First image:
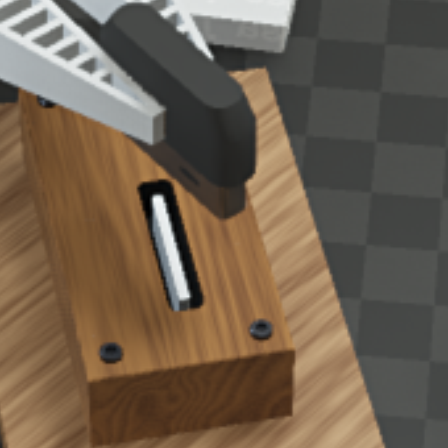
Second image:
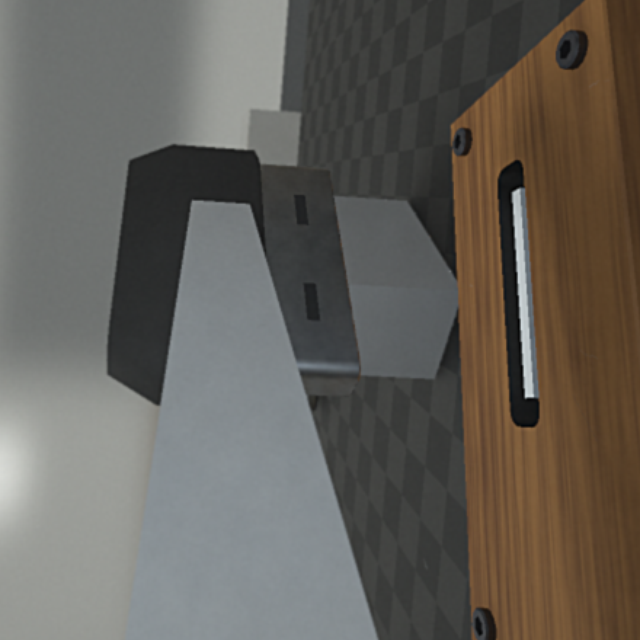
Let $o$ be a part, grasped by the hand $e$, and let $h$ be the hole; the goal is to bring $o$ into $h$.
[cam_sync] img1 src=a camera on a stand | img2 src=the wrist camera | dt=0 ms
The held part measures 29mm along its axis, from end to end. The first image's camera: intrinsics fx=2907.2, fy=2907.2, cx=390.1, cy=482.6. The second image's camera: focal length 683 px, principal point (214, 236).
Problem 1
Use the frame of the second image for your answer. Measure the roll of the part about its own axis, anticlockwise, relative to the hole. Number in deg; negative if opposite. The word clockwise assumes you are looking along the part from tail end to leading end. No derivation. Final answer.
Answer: +27.3

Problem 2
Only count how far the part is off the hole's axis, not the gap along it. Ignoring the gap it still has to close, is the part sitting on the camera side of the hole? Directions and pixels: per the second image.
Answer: No

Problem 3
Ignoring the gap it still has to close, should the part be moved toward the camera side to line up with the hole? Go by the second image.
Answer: Yes

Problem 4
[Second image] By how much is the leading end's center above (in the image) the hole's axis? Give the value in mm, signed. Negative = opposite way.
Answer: +1.0

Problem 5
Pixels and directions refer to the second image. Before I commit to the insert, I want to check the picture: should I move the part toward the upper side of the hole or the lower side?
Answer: Move it toward the lower side in the picture.
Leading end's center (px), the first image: (178, 163)
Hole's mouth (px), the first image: (170, 244)
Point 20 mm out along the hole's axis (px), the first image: (169, 174)
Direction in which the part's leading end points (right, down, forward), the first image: [-0.05, 0.61, 0.79]
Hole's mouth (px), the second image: (516, 289)
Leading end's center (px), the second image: (338, 271)
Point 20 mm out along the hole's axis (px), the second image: (370, 280)
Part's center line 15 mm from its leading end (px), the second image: (226, 264)
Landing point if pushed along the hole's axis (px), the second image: (510, 281)
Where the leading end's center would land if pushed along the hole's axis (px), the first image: (179, 247)
